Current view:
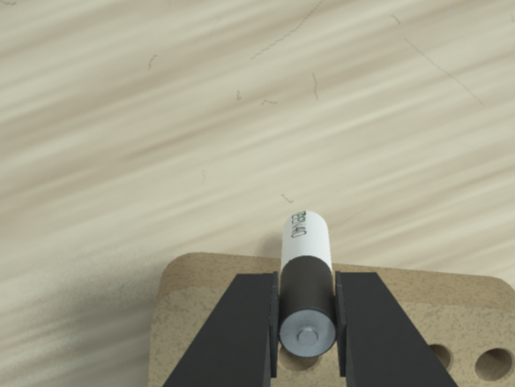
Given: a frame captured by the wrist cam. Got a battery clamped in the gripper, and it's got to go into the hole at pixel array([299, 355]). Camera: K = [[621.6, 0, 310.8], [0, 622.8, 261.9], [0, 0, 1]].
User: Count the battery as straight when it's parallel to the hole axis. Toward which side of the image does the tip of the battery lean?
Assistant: Right
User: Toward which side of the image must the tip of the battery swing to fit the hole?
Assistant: Left
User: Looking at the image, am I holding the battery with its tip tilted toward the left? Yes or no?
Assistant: No
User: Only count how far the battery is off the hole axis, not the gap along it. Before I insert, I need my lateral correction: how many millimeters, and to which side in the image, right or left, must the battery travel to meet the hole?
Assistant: 9 mm, left
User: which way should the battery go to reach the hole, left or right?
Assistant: left
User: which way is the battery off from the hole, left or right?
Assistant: right
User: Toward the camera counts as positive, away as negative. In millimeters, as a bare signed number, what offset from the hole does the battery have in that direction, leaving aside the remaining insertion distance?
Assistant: 39
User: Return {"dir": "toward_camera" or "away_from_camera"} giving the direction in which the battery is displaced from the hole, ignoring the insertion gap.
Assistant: {"dir": "toward_camera"}
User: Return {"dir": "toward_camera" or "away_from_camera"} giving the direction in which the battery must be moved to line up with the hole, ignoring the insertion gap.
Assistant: {"dir": "away_from_camera"}
